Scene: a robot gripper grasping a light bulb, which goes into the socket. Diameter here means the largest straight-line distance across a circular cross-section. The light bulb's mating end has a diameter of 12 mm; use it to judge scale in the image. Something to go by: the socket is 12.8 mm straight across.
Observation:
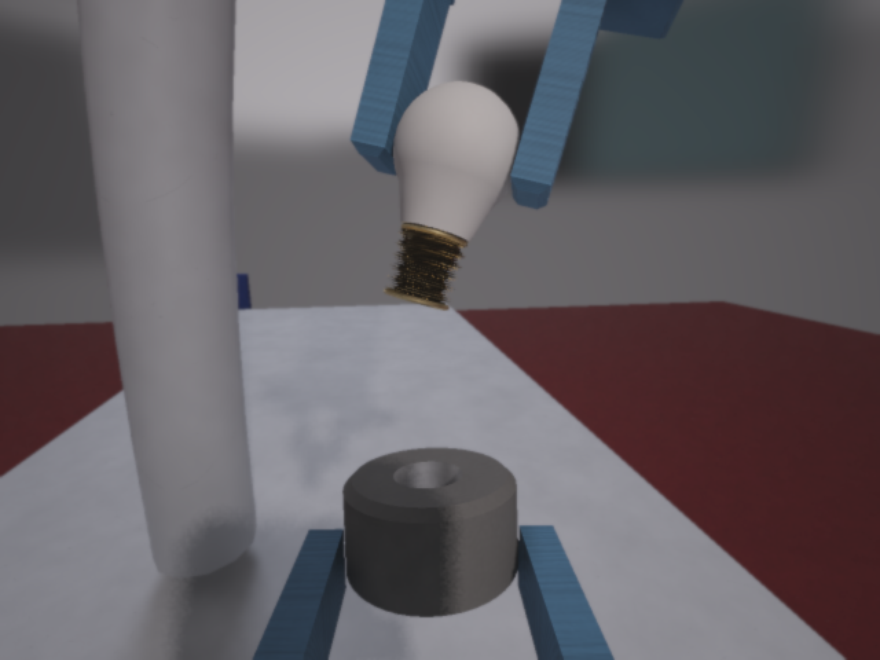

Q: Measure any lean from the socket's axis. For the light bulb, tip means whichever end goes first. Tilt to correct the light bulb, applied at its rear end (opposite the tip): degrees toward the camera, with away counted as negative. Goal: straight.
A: -4°
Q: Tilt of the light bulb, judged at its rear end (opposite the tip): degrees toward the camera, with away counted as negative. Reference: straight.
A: 4°
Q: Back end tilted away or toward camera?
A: toward
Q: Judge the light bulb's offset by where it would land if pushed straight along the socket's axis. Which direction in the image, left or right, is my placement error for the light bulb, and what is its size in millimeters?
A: Left, 1 mm
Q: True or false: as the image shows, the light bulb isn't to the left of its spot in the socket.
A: False
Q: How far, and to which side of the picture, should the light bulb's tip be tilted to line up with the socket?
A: 17° to the right
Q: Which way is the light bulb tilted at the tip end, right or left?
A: Left
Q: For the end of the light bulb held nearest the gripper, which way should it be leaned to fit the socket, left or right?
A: left
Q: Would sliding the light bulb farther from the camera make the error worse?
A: No
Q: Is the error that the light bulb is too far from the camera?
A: No
